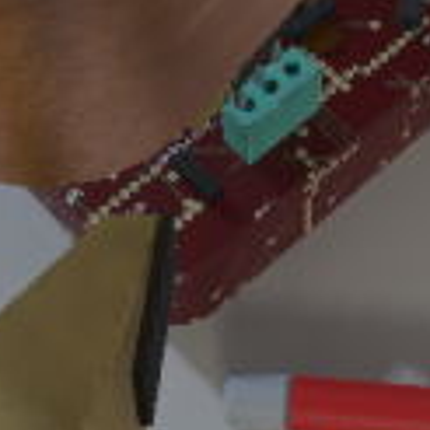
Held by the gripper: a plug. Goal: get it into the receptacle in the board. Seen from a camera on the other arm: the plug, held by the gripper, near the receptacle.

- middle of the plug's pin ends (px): [258, 80]
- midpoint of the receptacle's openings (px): [271, 86]
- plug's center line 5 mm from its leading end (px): [255, 66]
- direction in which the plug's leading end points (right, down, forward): [0.05, 0.42, 0.91]
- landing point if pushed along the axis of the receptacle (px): [259, 93]
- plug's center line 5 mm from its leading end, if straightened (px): [257, 64]
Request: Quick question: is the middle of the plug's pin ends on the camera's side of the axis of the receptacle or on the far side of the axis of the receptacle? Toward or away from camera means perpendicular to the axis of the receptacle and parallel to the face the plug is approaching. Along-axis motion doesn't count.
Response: camera's side
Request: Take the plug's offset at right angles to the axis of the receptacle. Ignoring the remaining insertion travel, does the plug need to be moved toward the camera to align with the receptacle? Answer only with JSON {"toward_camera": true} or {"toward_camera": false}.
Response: {"toward_camera": false}
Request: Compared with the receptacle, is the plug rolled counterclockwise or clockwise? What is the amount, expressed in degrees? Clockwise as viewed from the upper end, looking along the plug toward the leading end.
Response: counterclockwise, 12 degrees
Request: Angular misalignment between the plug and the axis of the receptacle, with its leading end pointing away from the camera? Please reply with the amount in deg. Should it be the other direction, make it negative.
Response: 4
